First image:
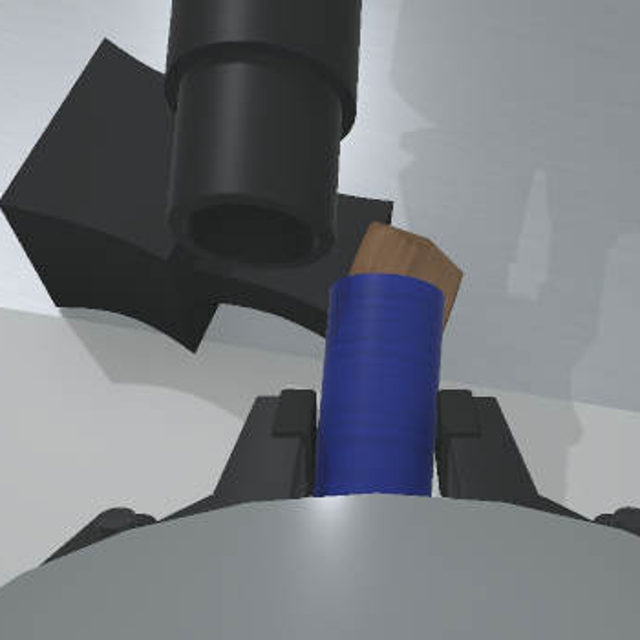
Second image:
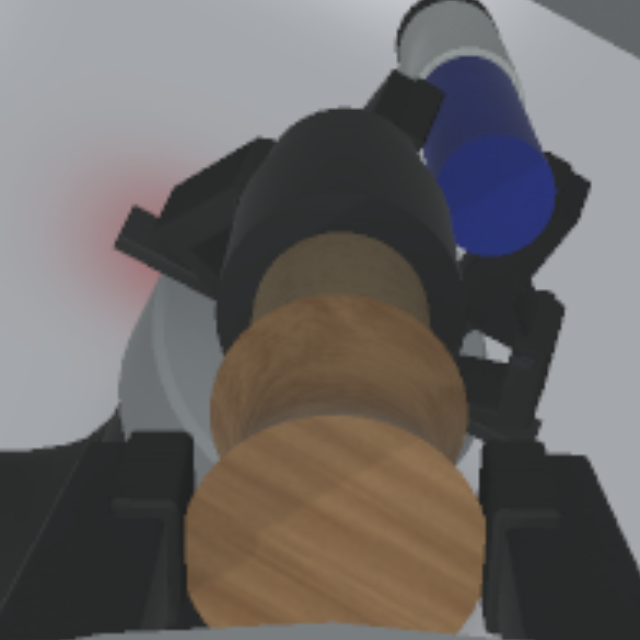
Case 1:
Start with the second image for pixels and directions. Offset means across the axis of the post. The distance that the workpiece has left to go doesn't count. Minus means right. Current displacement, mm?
23.0 mm

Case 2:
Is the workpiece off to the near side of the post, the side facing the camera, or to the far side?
near

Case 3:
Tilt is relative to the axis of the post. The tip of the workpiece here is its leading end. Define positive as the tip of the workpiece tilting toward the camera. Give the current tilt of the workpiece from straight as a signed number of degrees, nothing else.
-2.3

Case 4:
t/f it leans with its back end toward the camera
true
